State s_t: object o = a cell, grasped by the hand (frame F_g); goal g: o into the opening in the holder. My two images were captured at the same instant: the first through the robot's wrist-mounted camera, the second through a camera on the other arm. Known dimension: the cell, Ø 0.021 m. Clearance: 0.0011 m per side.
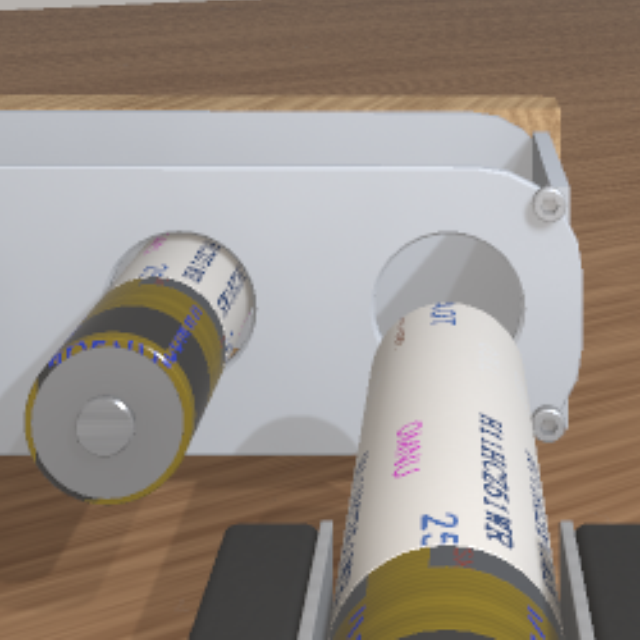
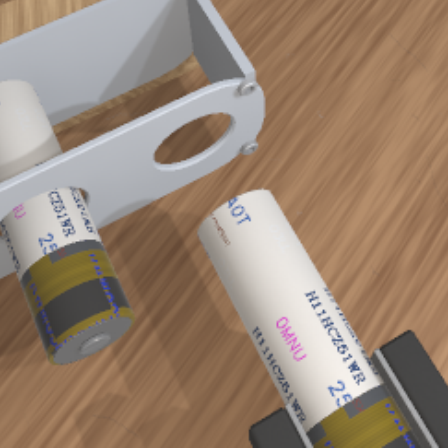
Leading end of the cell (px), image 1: [447, 378]
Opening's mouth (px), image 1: [447, 309]
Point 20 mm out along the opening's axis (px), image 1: [447, 370]
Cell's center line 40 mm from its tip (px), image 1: [446, 583]
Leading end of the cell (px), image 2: [234, 213]
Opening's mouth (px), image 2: [194, 142]
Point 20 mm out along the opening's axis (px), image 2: [230, 206]
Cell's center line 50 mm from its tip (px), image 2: [343, 409]
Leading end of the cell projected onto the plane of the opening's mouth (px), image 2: [194, 142]
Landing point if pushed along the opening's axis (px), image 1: [447, 309]
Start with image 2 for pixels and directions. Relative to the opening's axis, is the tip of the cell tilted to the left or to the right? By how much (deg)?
0°
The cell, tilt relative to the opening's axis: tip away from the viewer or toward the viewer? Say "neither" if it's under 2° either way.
neither
